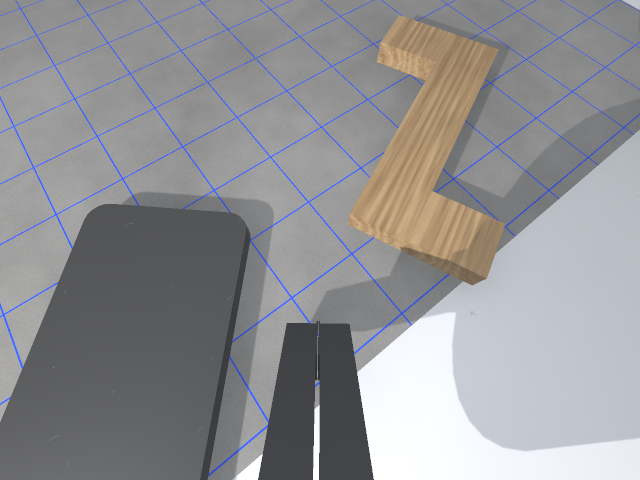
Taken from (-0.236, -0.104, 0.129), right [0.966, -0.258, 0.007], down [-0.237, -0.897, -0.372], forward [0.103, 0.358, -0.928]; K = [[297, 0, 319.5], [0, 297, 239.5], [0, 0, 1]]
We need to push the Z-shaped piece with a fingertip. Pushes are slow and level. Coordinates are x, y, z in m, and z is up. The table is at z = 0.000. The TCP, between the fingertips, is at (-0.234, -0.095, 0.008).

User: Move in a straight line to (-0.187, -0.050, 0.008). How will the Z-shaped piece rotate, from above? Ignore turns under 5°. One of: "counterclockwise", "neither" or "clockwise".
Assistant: neither

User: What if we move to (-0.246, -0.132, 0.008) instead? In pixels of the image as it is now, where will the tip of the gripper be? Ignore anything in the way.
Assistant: (312, 452)

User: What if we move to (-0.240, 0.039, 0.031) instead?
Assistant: (233, 48)

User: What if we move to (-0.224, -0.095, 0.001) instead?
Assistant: (340, 327)

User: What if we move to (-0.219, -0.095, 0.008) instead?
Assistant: (353, 322)
